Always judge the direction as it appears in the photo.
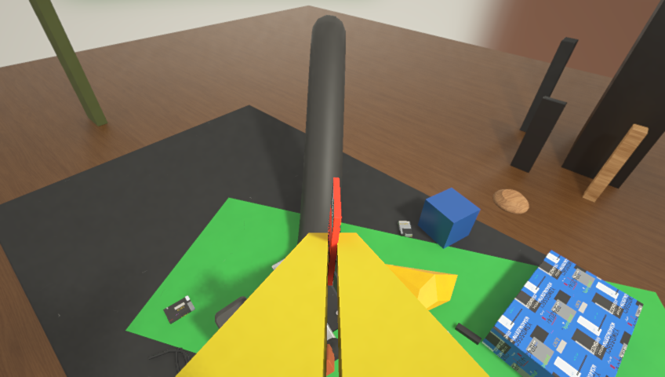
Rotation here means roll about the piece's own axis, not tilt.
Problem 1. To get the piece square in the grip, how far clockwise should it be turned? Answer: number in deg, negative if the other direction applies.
-6
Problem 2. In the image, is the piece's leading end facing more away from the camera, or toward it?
away
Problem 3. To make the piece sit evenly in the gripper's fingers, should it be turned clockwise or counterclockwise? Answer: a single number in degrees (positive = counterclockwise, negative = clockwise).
6
